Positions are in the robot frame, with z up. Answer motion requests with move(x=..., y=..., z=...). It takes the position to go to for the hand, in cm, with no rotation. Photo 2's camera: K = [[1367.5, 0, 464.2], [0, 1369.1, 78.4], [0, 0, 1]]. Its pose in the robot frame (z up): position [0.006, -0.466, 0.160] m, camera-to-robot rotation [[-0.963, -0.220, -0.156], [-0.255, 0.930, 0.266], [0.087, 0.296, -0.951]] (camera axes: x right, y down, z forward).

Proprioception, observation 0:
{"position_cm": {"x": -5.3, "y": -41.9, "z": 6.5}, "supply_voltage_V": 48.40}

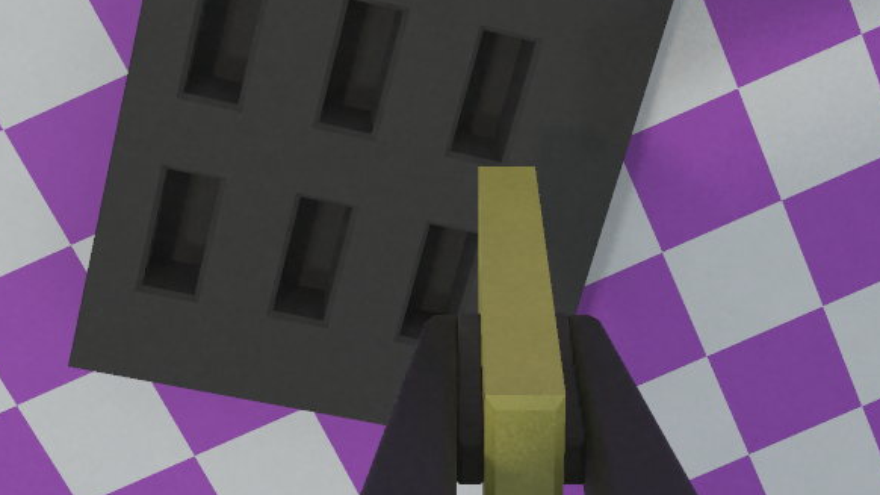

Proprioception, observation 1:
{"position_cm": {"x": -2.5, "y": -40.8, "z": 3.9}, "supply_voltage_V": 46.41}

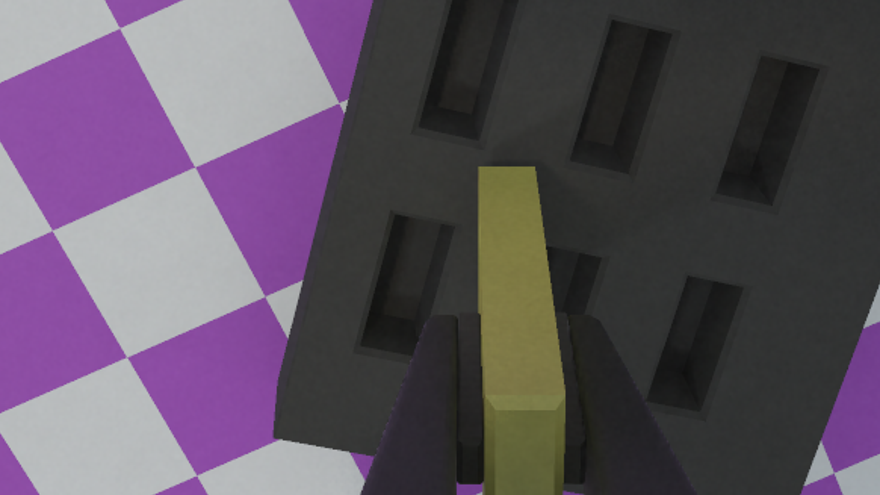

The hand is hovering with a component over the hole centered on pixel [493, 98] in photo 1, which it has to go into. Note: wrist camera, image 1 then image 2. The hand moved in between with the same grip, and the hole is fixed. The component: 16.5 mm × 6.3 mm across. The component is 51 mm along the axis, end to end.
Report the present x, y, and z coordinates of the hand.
{"x": -2.5, "y": -40.8, "z": 3.9}
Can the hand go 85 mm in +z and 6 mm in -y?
move(x=-2.5, y=-41.4, z=12.4)
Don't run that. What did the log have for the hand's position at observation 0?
{"x": -5.3, "y": -41.9, "z": 6.5}
